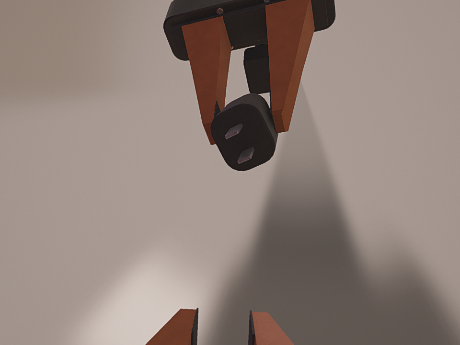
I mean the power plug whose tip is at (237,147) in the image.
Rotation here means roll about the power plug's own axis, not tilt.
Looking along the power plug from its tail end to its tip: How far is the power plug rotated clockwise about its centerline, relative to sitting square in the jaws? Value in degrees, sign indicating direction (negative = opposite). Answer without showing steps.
+15

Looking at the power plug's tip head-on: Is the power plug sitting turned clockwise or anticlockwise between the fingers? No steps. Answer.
Anticlockwise

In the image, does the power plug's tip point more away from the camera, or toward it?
Toward
